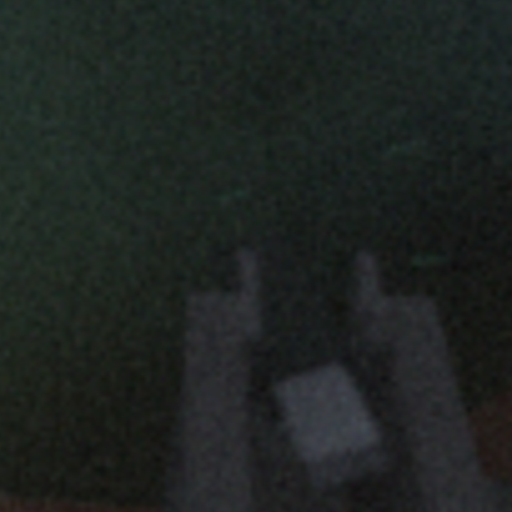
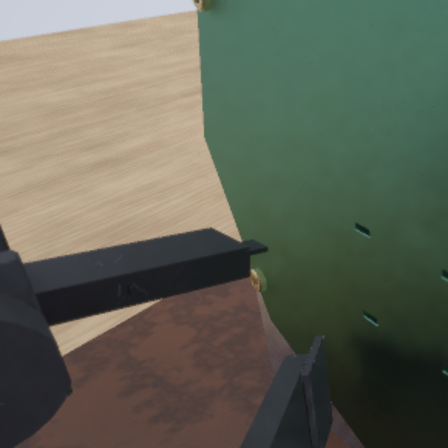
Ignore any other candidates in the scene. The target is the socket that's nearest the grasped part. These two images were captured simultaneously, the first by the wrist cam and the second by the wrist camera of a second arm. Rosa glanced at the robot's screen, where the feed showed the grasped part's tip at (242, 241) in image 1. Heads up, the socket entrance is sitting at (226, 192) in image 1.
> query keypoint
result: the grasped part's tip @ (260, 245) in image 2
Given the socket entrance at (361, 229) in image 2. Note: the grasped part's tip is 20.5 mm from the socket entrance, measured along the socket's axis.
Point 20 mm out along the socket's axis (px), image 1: (234, 272)
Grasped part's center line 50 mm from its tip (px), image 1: (330, 429)
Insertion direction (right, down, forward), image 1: [-0.01, -0.52, 0.85]
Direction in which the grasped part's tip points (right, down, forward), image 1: [-0.11, -0.33, 0.94]
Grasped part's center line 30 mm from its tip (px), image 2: (52, 290)
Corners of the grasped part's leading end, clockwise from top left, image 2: (252, 239), (268, 246), (268, 251), (252, 243)
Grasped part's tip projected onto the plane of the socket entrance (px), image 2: (367, 210)
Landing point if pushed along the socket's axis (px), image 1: (233, 160)
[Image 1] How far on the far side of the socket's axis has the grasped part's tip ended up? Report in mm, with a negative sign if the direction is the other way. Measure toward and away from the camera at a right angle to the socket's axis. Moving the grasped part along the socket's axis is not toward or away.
-4.8
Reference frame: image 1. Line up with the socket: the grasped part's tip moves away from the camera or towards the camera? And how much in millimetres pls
Away, 4.8 mm
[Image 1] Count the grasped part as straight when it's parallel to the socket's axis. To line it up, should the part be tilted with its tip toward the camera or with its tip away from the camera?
Tilt it 11° with its tip toward the camera.
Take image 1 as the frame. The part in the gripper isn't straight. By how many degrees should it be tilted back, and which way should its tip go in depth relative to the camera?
11°, tip toward the camera
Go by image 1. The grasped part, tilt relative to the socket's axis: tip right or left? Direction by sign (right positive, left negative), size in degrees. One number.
-7
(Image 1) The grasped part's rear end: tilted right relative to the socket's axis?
Yes
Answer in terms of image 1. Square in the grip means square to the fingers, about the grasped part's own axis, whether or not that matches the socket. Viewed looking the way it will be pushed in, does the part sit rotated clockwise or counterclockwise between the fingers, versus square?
counterclockwise
